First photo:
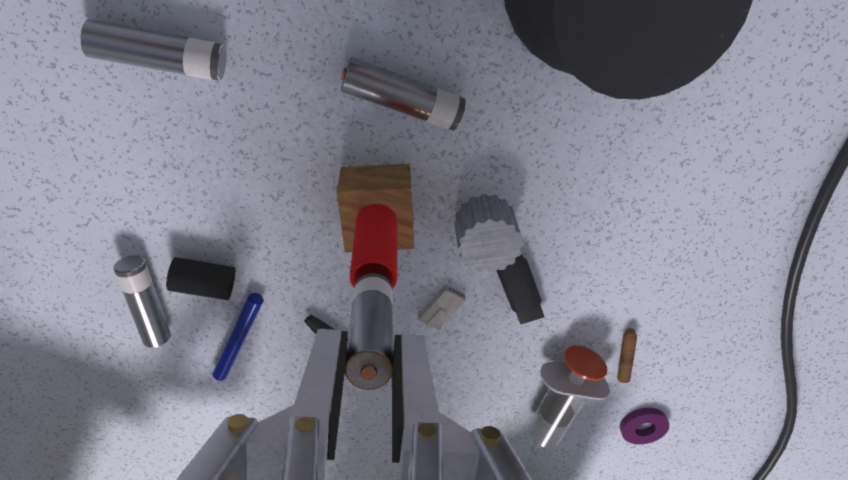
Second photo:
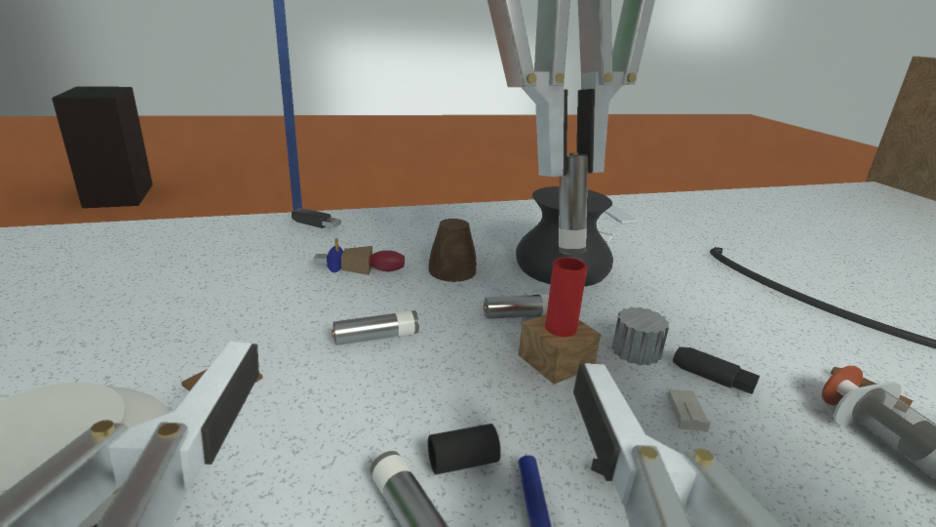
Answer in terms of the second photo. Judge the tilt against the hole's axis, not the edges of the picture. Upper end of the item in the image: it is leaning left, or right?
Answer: left
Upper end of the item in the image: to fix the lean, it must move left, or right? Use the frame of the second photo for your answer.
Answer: right
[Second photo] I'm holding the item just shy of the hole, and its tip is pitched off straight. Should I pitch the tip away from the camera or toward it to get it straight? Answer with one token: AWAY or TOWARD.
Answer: AWAY
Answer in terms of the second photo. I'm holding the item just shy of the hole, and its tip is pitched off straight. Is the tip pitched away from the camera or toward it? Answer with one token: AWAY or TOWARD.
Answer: TOWARD
